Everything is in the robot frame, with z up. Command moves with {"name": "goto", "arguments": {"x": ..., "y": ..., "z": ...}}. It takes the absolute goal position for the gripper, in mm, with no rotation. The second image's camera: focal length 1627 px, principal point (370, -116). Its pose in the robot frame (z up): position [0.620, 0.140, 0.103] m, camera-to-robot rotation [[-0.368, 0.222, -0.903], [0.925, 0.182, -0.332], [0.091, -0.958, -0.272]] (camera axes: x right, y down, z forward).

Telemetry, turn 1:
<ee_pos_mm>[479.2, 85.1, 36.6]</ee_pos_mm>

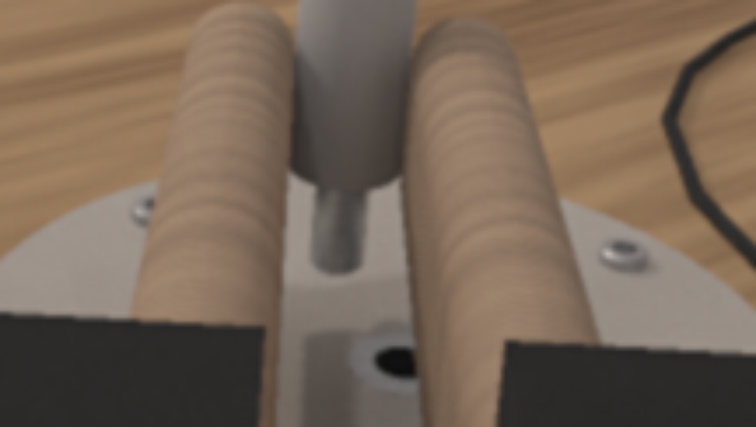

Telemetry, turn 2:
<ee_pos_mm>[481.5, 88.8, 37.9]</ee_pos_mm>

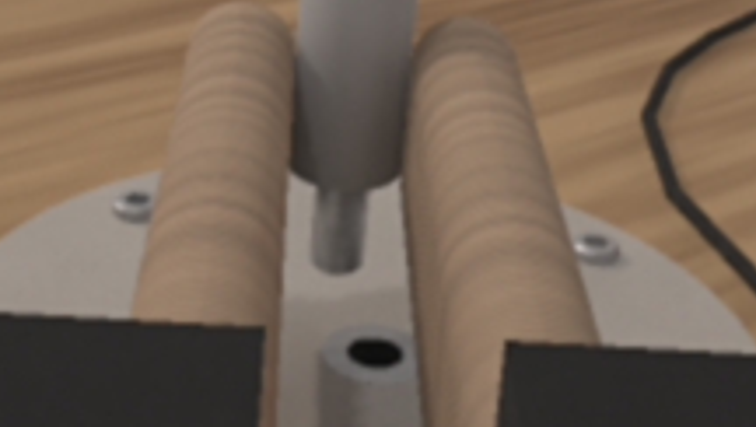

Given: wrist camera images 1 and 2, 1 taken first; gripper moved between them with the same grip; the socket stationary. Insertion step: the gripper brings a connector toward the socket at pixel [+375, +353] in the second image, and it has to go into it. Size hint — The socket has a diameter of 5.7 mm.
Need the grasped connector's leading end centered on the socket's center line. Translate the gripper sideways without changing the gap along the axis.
{"name": "goto", "arguments": {"x": 483.4, "y": 94.4, "z": 37.9}}
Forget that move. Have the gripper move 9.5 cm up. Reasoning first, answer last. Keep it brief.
Now at [481.5, 88.8, 37.9]
Move by [0.0, 0.0, 95.0]
x: 481.5 + 0.0 = 481.5
y: 88.8 + 0.0 = 88.8
z: 37.9 + 95.0 = 132.9
Final answer: {"name": "goto", "arguments": {"x": 481.5, "y": 88.8, "z": 132.9}}
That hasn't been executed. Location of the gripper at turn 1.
[479.2, 85.1, 36.6]
